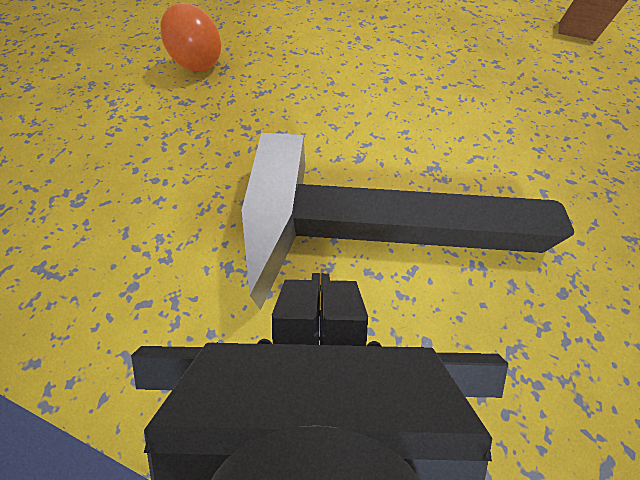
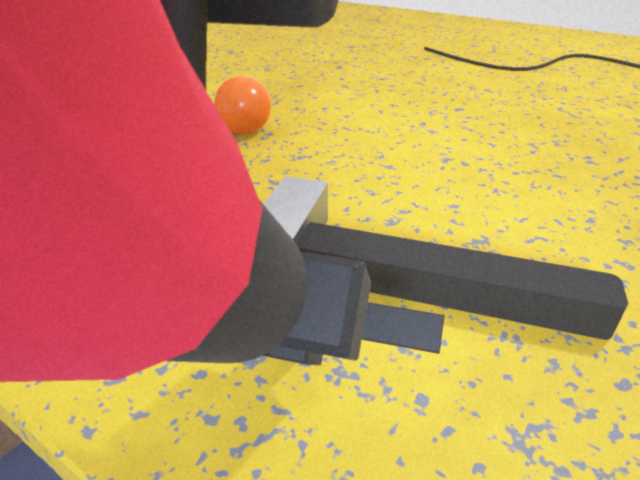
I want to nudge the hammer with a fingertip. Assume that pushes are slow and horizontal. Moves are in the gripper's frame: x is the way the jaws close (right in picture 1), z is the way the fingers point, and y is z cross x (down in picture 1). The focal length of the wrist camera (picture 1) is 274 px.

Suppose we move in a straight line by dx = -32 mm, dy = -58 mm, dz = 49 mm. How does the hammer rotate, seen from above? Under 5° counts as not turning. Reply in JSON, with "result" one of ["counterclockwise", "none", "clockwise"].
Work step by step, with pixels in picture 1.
The push goes from [320, 292] to [276, 183].
In picture 1, it goes mostly up.
The center of mass is at [288, 202].
The push's line passes through the center of mass.
Pushing up, through the center of mass, slides it with almost no turn.
Answer: {"result": "none"}

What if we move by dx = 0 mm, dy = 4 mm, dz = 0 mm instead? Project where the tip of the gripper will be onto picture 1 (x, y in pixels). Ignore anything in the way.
[320, 300]

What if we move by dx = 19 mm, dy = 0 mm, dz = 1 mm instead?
[354, 293]
